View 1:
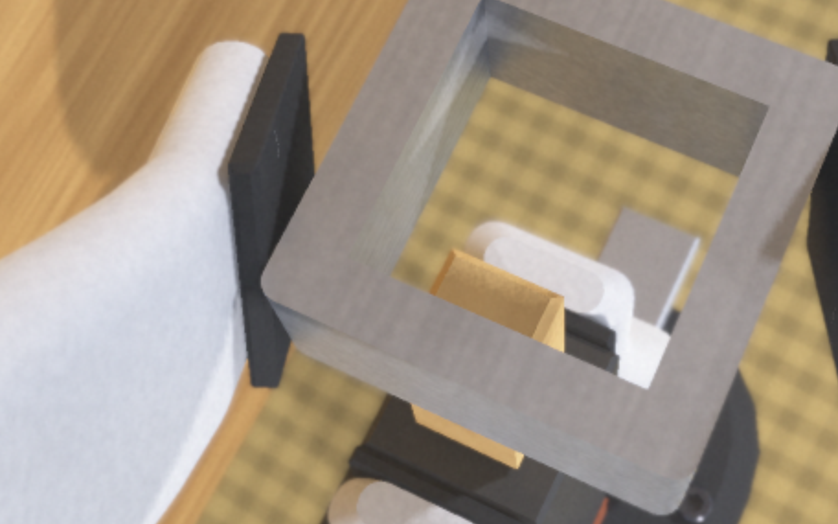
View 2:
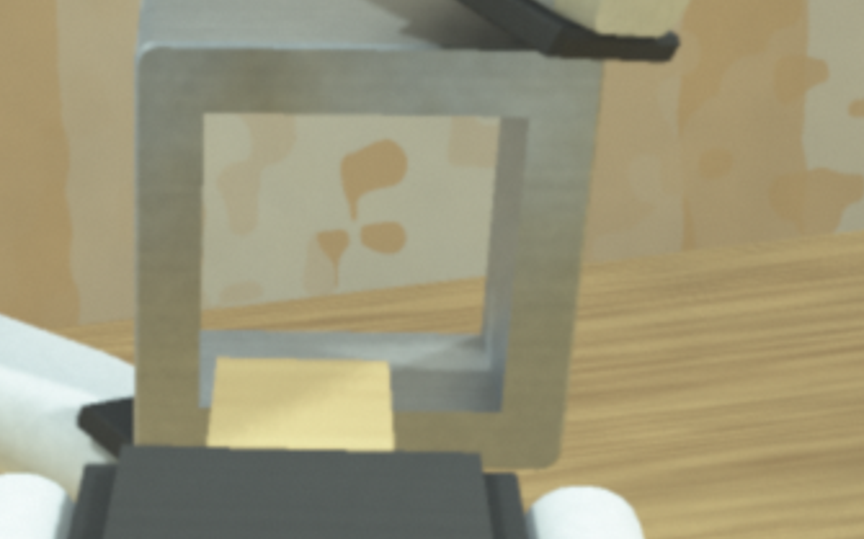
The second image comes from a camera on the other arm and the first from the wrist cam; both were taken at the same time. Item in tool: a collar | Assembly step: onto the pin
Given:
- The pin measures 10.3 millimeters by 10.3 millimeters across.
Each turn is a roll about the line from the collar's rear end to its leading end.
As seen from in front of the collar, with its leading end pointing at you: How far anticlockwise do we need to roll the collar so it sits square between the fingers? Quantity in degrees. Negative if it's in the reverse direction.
-23

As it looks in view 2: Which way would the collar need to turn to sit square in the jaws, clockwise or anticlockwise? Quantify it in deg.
clockwise, 23°
